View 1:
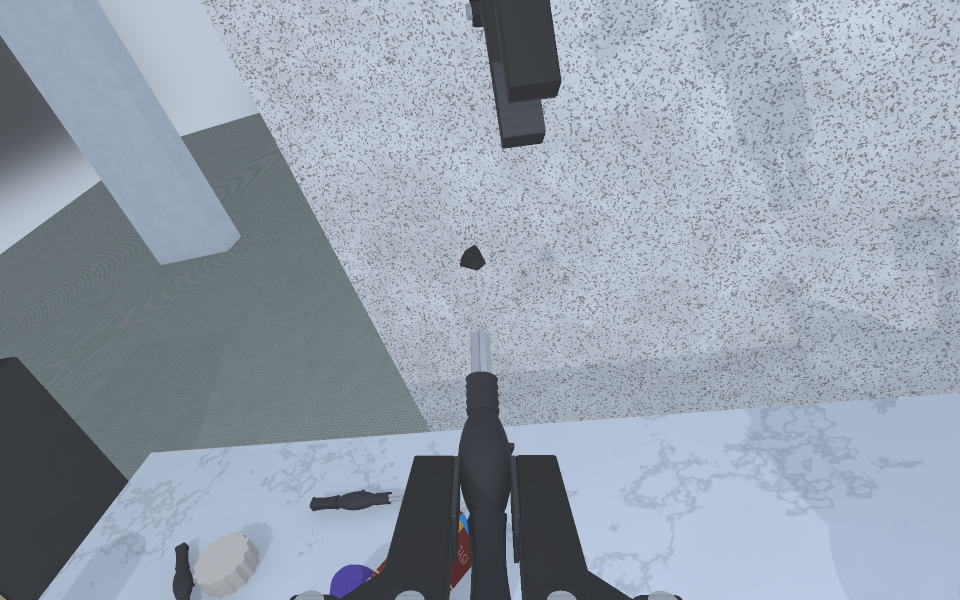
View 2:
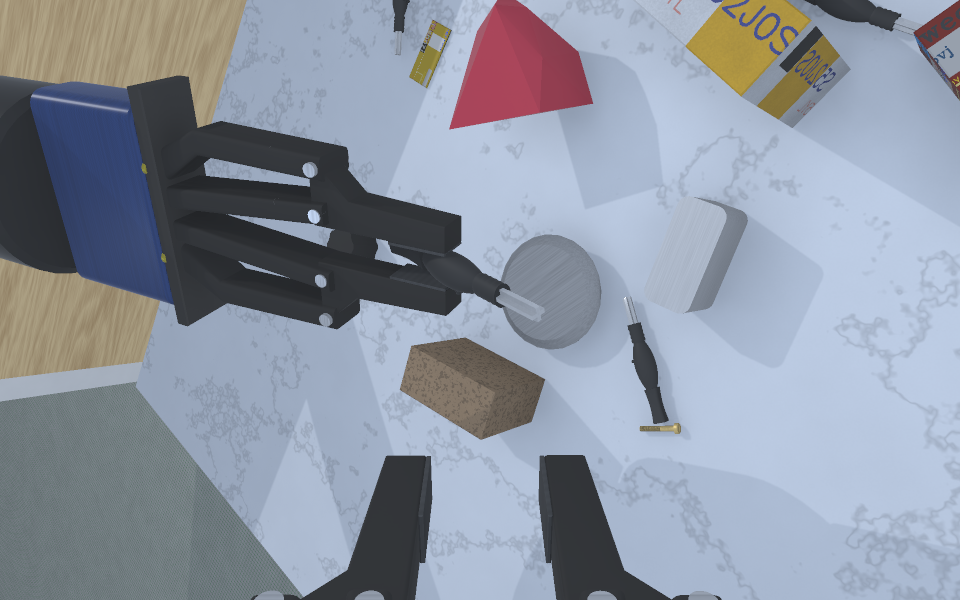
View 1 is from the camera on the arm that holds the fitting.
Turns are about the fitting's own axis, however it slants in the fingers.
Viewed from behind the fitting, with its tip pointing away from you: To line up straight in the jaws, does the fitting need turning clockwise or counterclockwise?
Counterclockwise
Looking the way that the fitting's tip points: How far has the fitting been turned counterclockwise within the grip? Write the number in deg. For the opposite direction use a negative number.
-12
